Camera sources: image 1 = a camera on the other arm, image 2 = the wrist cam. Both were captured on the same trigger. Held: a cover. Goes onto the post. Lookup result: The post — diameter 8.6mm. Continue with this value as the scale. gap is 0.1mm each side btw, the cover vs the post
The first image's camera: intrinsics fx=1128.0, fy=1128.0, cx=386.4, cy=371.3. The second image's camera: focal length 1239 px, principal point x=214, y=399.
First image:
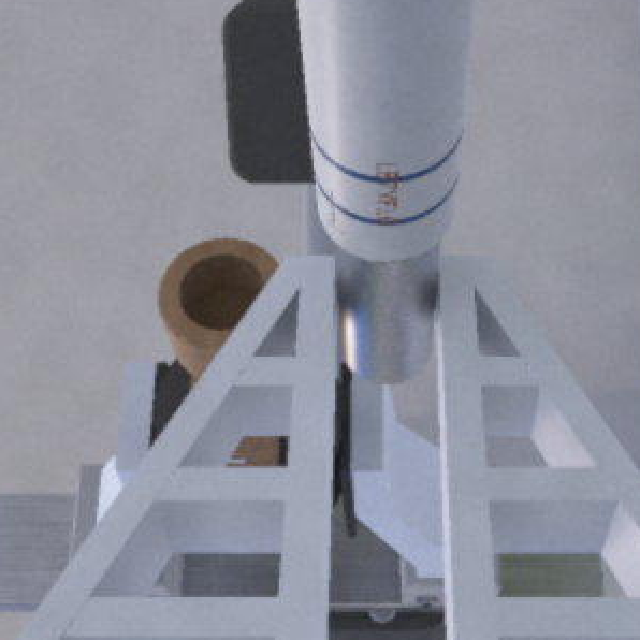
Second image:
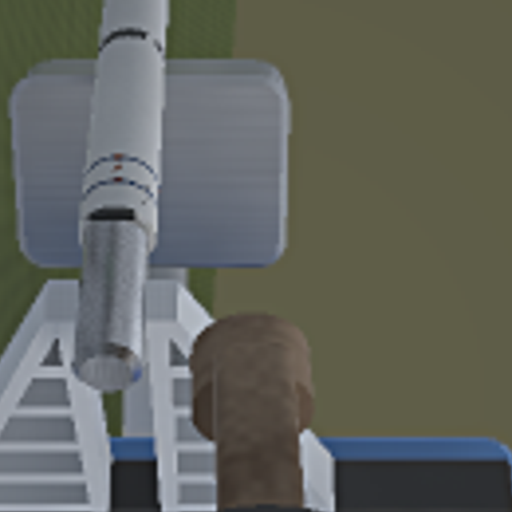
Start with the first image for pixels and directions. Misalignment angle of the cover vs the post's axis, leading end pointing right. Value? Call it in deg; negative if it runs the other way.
1
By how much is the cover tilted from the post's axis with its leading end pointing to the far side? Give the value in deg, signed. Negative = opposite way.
0
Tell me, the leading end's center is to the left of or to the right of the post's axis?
left
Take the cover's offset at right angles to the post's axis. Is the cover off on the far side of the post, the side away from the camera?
Yes
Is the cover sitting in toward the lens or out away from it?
out
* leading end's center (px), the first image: x=222, y=291
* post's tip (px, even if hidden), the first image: x=386, y=348
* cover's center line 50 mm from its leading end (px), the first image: x=262, y=461
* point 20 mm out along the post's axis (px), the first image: x=386, y=427
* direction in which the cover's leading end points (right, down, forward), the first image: [0.02, -0.42, -0.91]
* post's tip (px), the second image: x=106, y=373
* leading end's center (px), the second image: x=249, y=353
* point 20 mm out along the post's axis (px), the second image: x=96, y=507
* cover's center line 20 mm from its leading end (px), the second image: x=256, y=495
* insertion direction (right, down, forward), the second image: [0.00, -0.75, 0.66]
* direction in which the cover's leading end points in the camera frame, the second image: [-0.02, -0.75, 0.66]
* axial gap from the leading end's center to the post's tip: 5 mm
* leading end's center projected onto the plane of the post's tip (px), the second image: x=248, y=320
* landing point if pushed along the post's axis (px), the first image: x=215, y=266
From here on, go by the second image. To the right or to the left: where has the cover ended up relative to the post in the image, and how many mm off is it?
To the right, 16 mm
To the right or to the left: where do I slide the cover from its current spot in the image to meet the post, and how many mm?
To the left, 16 mm
